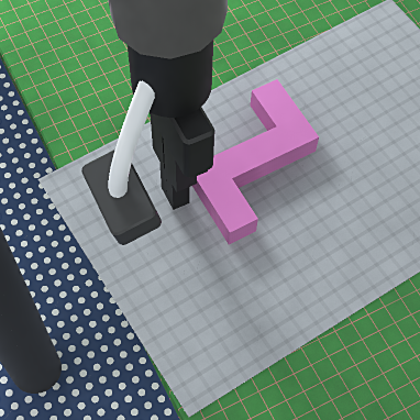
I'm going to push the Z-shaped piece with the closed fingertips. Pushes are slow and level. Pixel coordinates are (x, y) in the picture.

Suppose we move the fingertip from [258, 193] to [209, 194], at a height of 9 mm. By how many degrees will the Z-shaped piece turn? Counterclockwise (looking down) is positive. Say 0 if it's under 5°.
-17

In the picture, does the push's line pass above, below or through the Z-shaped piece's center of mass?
Below it

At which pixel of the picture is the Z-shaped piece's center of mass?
[253, 159]
